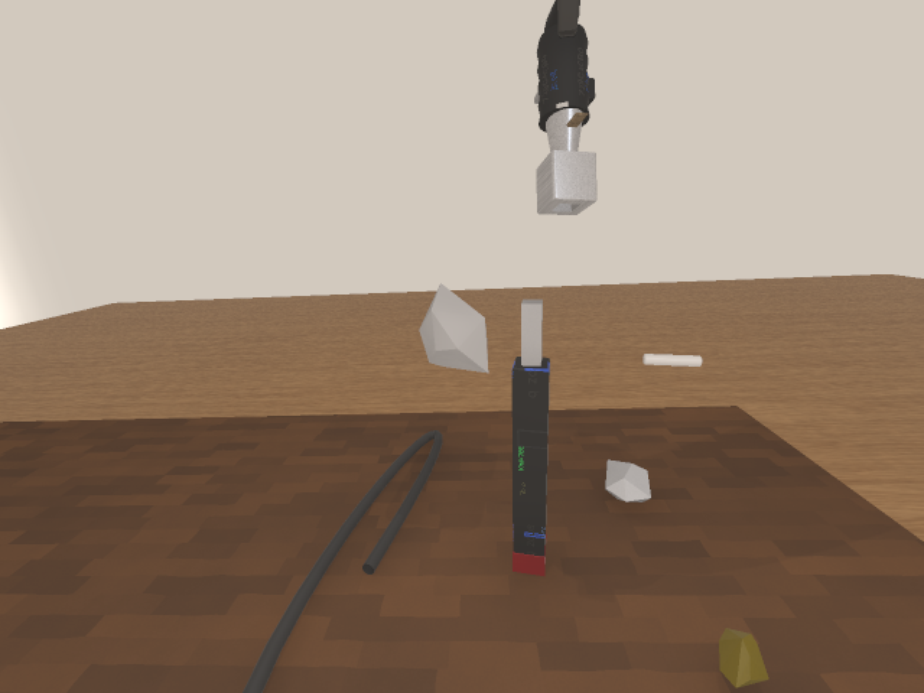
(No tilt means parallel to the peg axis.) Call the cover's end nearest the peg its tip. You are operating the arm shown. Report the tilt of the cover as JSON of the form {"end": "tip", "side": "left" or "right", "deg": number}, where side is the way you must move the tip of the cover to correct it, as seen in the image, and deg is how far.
{"end": "tip", "side": "left", "deg": 3}

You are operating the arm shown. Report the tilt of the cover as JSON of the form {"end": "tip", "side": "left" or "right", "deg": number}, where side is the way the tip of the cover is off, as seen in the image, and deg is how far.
{"end": "tip", "side": "right", "deg": 3}

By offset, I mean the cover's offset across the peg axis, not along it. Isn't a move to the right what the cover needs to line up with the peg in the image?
No

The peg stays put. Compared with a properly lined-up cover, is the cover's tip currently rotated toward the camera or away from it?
The tip is rotated 17° toward the camera.

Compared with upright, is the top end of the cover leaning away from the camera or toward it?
away

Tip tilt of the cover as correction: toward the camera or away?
As correction, the tip should be tilted 17° away from the camera.
